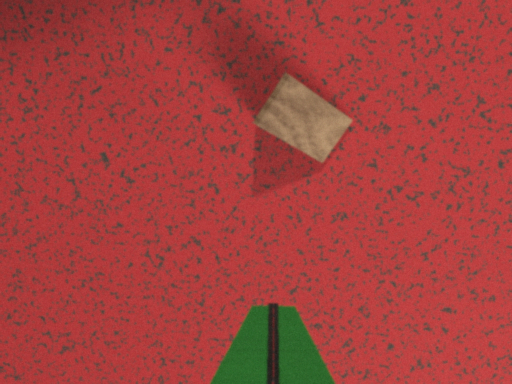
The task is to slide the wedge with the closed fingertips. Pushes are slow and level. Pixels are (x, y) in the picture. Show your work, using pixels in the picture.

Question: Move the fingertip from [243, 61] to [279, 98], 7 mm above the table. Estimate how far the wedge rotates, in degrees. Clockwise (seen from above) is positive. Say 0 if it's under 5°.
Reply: Center of mass: [295, 114]
The line of the push goes through the center of mass.
That leaves almost no lever to turn it.
Answer: 0
